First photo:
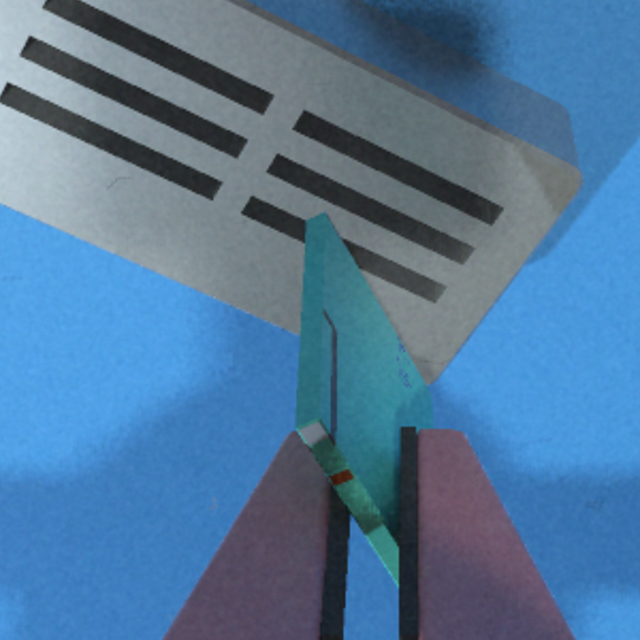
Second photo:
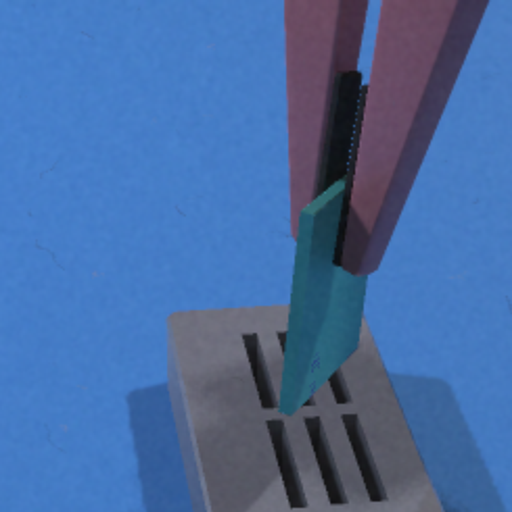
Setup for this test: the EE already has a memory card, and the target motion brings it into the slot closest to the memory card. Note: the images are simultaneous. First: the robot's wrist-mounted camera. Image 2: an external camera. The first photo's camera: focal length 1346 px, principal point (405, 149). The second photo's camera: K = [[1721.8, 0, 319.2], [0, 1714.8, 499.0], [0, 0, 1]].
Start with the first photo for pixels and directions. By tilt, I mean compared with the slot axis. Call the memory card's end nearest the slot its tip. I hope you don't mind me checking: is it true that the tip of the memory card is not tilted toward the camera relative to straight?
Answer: Yes

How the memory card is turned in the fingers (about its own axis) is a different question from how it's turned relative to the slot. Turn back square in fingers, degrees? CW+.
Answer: +25°

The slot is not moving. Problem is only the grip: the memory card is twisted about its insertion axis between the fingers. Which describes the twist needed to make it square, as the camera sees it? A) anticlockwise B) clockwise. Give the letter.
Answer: B

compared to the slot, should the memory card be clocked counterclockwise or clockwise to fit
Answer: counterclockwise

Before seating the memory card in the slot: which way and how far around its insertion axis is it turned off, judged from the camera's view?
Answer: clockwise 35°

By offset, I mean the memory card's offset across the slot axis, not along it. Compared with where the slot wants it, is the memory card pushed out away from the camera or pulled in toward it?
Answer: Pushed out

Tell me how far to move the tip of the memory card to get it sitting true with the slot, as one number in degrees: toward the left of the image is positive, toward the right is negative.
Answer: -2°

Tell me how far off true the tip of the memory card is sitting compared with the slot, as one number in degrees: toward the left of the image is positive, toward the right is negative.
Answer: 2°
